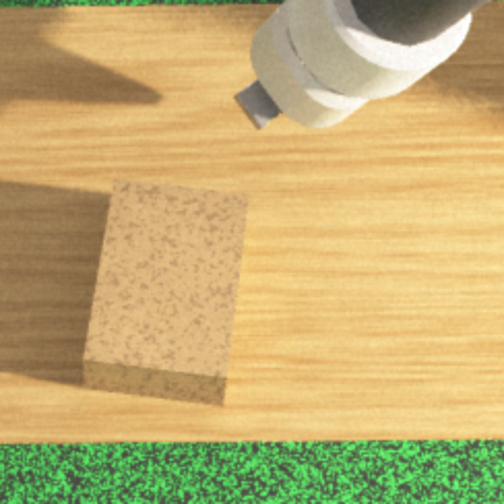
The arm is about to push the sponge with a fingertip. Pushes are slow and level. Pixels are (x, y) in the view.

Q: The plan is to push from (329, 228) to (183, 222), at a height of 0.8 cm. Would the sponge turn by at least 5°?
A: Yes.
